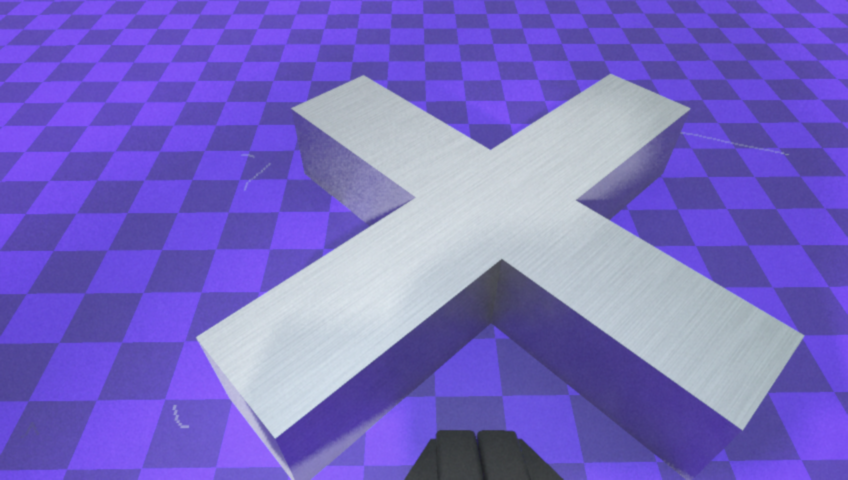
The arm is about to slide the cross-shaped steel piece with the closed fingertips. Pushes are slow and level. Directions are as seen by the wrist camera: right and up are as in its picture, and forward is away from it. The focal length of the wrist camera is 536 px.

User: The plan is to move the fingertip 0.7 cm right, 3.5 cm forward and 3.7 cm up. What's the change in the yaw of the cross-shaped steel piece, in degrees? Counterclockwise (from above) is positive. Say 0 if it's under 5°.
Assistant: 0

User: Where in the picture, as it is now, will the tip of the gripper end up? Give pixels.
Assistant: (491, 252)

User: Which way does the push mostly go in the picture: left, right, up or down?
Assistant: up

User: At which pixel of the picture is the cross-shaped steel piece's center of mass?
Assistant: (490, 234)
